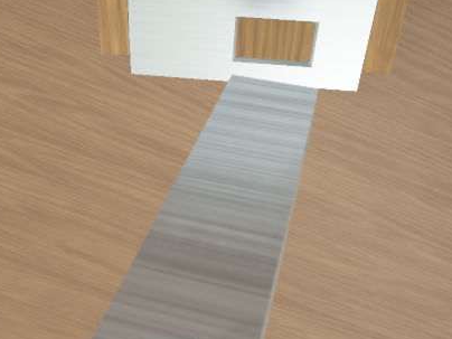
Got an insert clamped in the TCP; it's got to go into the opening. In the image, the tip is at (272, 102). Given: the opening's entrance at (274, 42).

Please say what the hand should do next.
Swing the insert's tail end 9° to the right and 8° further from the camera, pivoting on its tip. Move the insert 0.8 mm to the right and 0.5 mm nearer to the camera. Then push it straight in.
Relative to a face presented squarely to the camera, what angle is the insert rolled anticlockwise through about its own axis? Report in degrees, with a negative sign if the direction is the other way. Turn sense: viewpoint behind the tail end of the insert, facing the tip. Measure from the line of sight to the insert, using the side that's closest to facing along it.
11
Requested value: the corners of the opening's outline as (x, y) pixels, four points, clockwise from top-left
(238, 19), (316, 24), (309, 65), (234, 59)
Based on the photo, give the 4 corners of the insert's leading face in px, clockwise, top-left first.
(236, 77), (313, 89), (307, 126), (233, 113)
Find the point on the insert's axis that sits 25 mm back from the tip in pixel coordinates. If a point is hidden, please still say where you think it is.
(255, 146)
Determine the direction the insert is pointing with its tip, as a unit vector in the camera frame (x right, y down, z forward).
[0.28, -0.50, 0.82]
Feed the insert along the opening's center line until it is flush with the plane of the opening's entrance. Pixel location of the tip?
(272, 43)
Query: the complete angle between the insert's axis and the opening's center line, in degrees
12°
